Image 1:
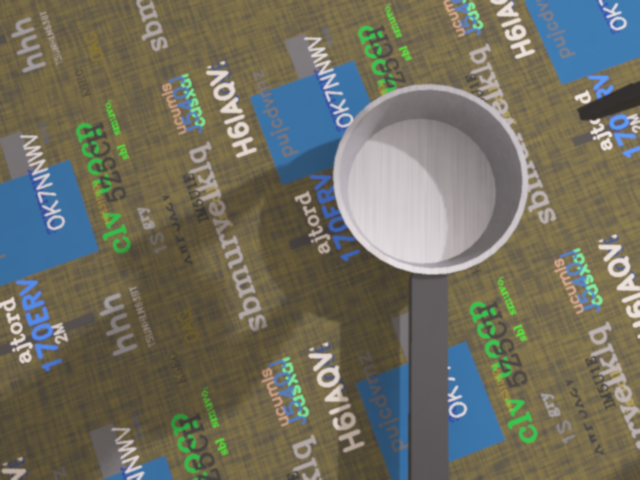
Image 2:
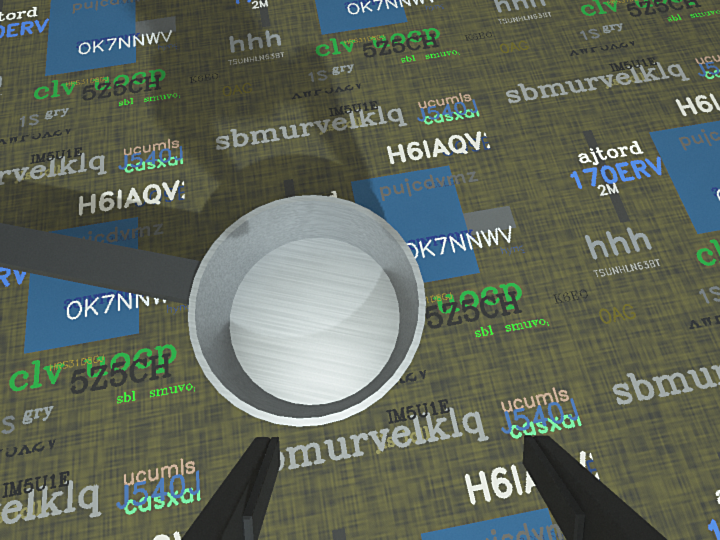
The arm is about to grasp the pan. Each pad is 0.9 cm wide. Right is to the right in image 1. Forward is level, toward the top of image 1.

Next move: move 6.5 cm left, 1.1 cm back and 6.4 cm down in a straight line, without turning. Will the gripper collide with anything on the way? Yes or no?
No
